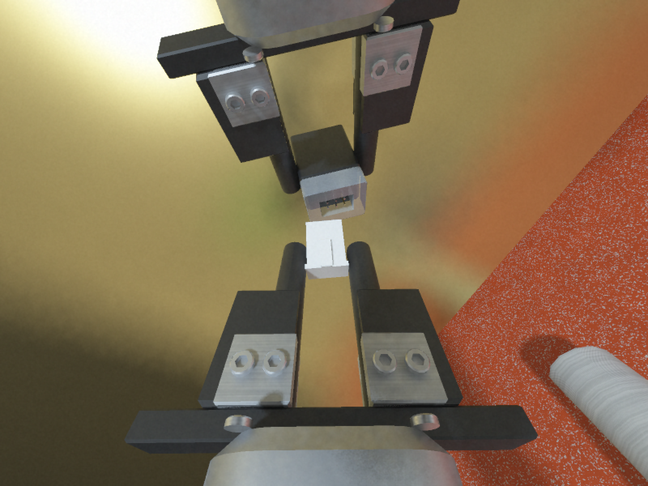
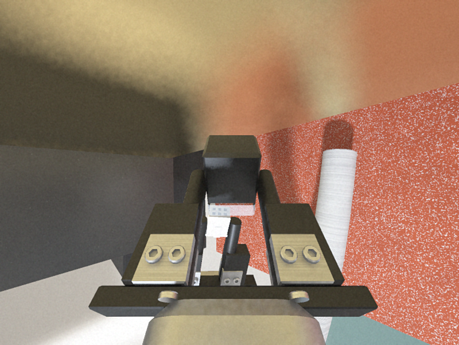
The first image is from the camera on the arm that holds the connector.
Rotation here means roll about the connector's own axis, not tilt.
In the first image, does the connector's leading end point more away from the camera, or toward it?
away
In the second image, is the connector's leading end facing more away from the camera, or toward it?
toward
